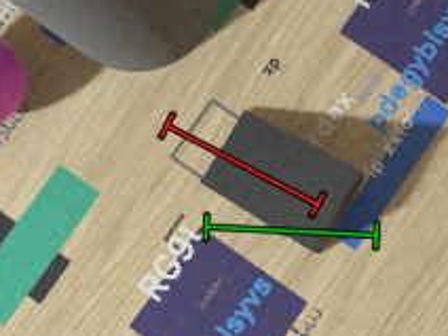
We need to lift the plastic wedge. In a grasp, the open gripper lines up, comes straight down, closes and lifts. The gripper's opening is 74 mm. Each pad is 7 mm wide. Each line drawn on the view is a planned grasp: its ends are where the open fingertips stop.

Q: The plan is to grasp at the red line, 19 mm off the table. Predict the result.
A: A finger hits the plastic wedge on the way in.
